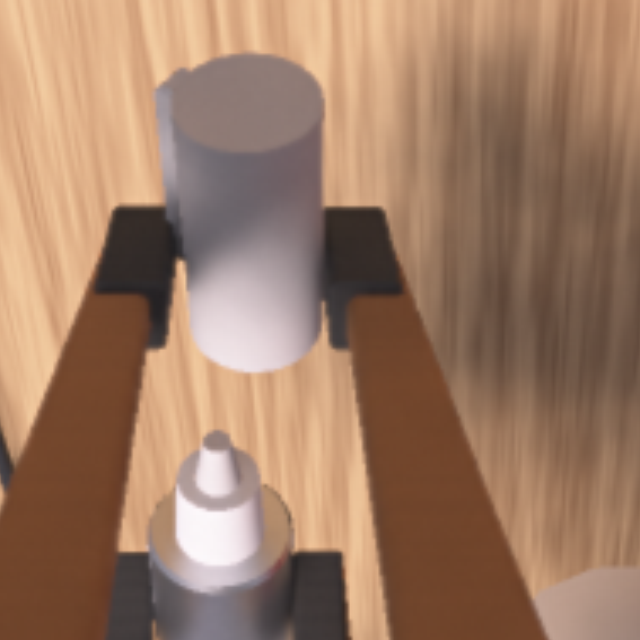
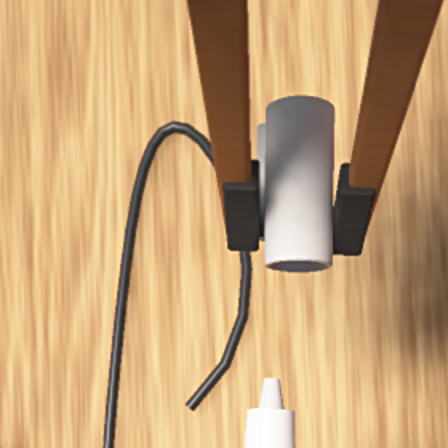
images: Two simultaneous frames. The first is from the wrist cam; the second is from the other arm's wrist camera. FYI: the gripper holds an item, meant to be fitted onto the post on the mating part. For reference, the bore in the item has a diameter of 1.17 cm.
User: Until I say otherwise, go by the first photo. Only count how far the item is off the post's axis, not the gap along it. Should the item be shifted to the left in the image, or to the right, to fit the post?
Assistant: It should be shifted to the left.
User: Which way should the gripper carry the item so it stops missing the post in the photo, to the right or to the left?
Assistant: It should carry it to the left.
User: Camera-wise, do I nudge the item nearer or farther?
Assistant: farther
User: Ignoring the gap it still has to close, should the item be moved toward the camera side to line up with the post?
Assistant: No
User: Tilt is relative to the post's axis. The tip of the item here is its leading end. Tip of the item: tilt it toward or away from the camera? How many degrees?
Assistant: Toward, 3.4°
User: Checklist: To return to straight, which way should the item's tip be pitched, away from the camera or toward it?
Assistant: The tip should be pitched 3.4° toward the camera.
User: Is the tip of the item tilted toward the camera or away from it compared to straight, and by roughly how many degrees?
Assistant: Away from the camera, 3.4°
